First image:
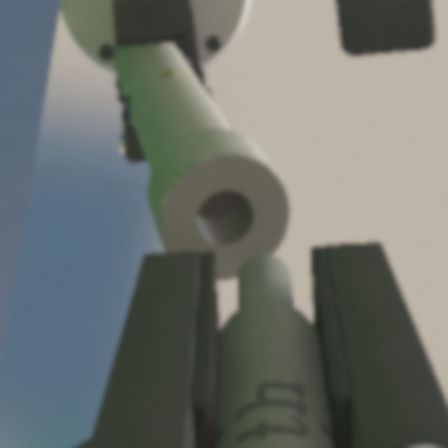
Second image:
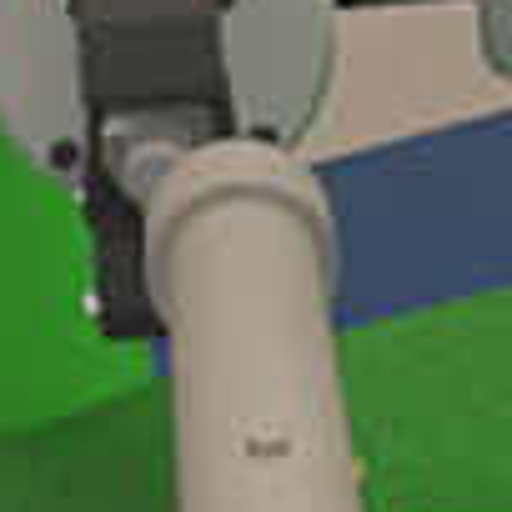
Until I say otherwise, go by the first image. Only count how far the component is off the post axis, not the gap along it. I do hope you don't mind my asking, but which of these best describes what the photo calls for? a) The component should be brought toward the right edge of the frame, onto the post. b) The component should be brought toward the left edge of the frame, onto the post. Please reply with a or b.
a
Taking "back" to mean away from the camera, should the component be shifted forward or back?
back
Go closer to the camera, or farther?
Farther.
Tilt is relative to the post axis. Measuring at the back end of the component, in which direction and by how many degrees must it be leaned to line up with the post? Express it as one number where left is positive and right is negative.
-12°
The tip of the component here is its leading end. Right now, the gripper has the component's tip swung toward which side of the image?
Right
